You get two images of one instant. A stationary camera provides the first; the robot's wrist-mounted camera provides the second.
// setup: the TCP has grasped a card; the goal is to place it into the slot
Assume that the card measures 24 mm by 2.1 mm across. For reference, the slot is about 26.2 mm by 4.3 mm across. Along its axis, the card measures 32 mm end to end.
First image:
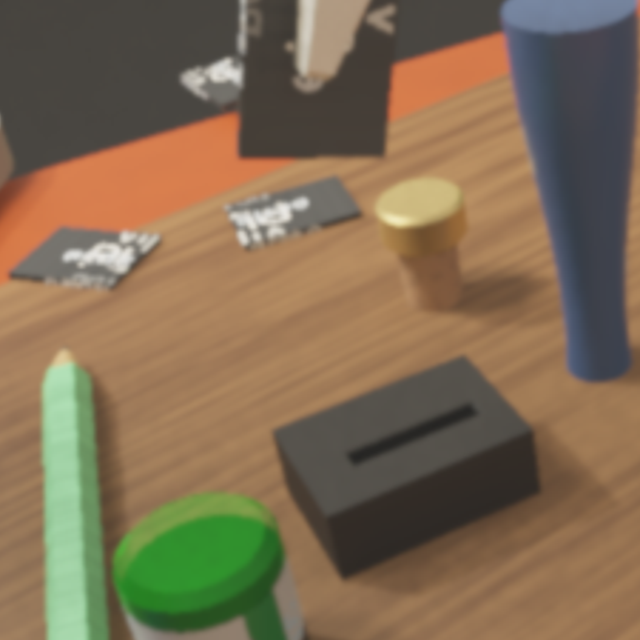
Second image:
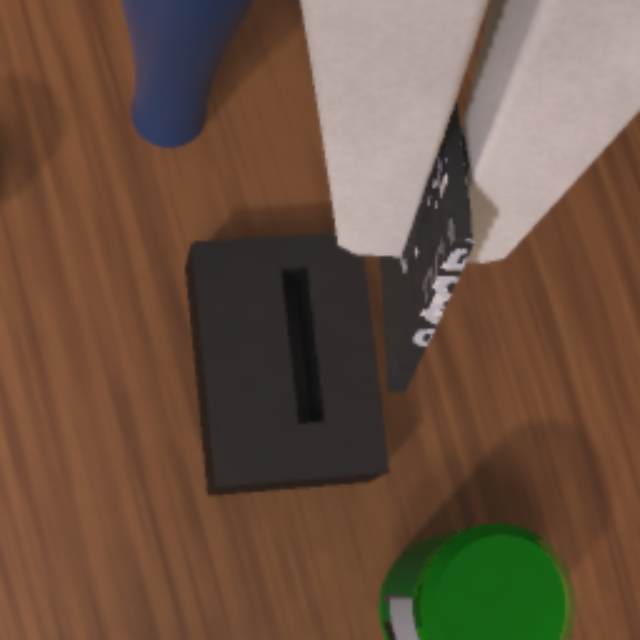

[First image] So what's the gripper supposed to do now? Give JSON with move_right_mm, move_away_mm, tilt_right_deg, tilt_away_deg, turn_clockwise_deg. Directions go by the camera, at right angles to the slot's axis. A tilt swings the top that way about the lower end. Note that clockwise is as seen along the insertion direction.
{"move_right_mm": 8.1, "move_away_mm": 1.9, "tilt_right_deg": -15, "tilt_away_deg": -5, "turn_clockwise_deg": -8}
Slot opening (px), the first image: x=414, y=432
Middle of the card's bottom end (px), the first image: x=311, y=157
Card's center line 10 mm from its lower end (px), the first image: x=315, y=97
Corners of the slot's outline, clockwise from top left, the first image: x=345, y=452, x=470, y=401, x=480, y=412, x=354, y=464
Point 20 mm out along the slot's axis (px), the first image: x=398, y=345
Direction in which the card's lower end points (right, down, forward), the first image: [-0.13, 0.89, 0.44]
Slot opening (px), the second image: x=303, y=344
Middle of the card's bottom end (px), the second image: x=390, y=301
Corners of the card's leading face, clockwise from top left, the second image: x=376, y=216, x=393, y=217, x=404, y=393, x=386, y=392
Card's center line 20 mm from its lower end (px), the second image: x=426, y=206
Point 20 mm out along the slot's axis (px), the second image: x=325, y=315
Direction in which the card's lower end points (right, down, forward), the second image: [-0.01, 0.33, 0.94]
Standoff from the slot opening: 60.5 mm
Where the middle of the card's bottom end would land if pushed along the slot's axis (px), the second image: x=306, y=393
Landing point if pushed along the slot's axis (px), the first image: x=372, y=447
